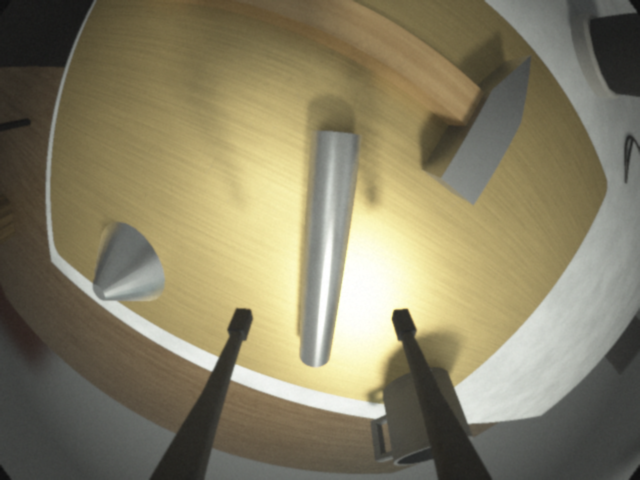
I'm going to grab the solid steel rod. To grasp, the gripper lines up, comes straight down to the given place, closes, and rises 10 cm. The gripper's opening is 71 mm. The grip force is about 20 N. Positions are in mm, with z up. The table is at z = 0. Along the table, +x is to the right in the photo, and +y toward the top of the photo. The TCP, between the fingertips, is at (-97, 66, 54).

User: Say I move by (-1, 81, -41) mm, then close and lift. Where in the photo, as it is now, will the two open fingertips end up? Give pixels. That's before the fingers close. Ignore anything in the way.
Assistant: (254, 142) and (387, 142)

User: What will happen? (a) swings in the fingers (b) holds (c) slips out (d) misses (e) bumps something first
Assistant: a
